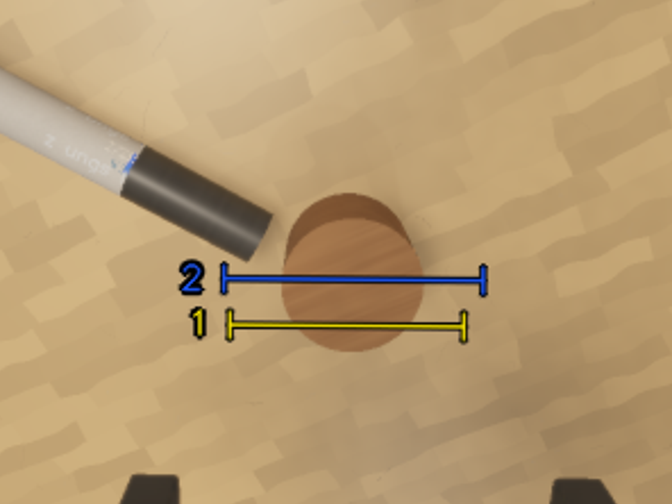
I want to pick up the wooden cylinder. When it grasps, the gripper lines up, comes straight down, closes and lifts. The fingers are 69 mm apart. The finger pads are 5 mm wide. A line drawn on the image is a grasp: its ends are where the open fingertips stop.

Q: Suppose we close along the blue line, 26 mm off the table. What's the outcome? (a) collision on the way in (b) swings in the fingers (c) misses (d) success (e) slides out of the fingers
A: d
